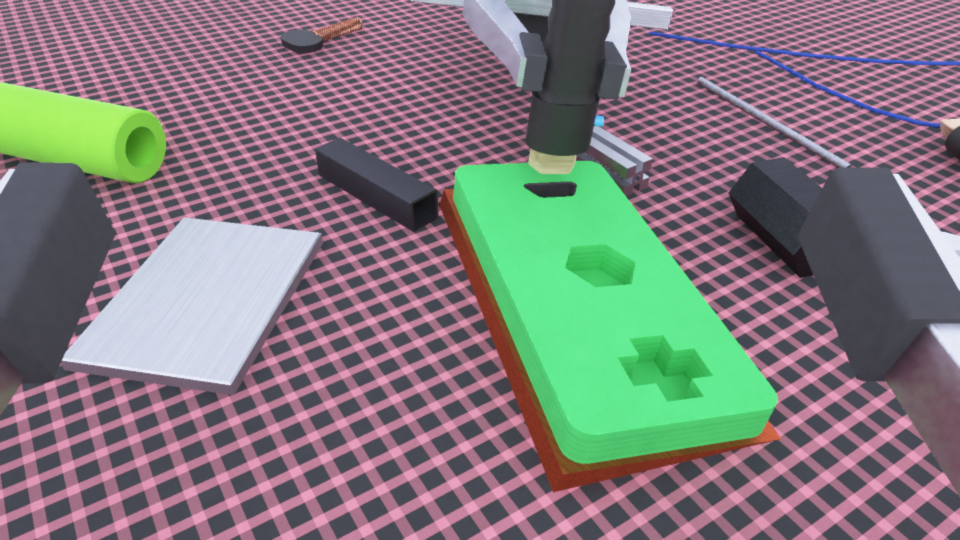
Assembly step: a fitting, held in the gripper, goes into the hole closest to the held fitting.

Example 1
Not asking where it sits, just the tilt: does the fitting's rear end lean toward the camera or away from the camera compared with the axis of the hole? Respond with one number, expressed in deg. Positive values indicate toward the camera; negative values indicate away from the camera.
2

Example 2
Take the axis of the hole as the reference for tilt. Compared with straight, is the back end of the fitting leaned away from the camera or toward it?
Toward the camera

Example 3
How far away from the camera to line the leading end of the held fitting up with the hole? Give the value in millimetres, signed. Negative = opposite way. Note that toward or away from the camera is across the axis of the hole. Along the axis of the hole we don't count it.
-3.9

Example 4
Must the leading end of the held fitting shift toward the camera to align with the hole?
yes

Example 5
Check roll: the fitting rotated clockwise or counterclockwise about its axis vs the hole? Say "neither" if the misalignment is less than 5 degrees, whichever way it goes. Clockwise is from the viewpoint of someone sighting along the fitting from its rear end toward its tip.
clockwise

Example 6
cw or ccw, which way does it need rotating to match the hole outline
ccw

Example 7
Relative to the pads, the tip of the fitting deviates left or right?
right

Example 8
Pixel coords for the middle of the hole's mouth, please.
x=553, y=189

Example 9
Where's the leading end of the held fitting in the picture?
x=553, y=169

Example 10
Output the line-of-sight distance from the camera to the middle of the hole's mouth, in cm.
29.9 cm

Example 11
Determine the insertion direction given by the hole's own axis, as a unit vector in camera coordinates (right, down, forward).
[-0.11, 0.79, 0.60]

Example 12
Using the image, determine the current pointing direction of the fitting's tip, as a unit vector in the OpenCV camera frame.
[-0.09, 0.77, 0.63]

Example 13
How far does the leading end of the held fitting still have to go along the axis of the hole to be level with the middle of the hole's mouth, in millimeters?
7.3 mm

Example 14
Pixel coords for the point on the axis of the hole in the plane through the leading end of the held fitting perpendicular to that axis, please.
x=556, y=174

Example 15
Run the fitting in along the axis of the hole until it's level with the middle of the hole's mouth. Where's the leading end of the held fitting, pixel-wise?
x=550, y=184
